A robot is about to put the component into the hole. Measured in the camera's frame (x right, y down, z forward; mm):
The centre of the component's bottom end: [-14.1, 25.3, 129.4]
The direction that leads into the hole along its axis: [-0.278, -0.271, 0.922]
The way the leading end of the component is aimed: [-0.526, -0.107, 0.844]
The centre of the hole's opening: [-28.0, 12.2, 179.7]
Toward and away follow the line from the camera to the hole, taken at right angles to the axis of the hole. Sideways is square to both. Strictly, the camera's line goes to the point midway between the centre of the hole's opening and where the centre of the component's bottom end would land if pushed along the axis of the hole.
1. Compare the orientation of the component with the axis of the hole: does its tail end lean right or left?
Right
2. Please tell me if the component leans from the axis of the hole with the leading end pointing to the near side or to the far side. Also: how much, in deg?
3° to the far side
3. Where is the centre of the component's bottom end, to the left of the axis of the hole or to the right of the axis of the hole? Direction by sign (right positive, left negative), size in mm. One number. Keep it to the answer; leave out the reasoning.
-1
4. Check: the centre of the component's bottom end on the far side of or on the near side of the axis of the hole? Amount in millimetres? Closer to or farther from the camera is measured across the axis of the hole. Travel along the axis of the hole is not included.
2 mm to the near side
